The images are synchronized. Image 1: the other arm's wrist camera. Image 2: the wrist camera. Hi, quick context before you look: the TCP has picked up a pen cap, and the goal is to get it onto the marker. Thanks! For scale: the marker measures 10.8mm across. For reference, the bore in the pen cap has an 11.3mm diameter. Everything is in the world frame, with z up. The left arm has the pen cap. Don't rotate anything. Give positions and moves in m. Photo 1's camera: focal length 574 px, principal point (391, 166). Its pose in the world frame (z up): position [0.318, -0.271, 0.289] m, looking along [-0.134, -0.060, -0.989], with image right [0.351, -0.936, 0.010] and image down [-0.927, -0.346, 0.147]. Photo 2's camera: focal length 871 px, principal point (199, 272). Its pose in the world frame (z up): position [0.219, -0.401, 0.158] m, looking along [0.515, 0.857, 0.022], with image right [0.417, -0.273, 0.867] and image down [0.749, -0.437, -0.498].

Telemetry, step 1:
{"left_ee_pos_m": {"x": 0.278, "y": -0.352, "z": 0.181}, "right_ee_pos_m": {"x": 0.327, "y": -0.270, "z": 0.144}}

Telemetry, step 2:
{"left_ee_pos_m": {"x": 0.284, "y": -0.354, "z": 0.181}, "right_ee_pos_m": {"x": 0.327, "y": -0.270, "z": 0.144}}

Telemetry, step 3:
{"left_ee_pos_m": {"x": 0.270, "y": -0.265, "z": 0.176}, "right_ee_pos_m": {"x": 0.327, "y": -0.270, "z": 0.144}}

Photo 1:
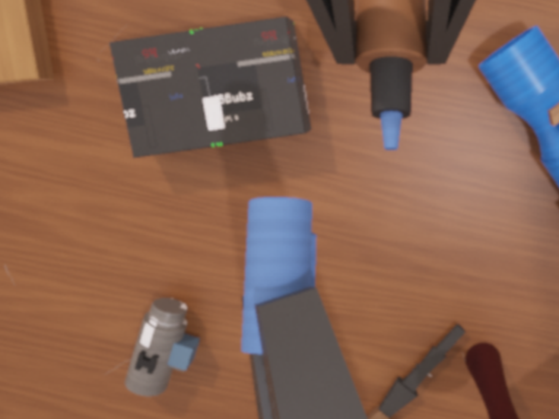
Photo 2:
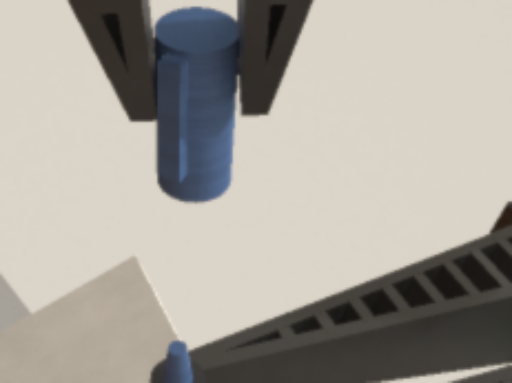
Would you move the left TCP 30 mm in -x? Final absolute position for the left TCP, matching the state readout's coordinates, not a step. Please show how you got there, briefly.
Now at {"x": 0.270, "y": -0.265, "z": 0.176}
Move by {"x": -0.030, "y": 0.000, "z": 0.000}
x: 0.270 - 0.030 = 0.240
y: -0.265 + 0.000 = -0.265
z: 0.176 + 0.000 = 0.176
Answer: {"x": 0.240, "y": -0.265, "z": 0.176}

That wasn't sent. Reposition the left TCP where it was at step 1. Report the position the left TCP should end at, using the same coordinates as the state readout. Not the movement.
{"x": 0.278, "y": -0.352, "z": 0.181}
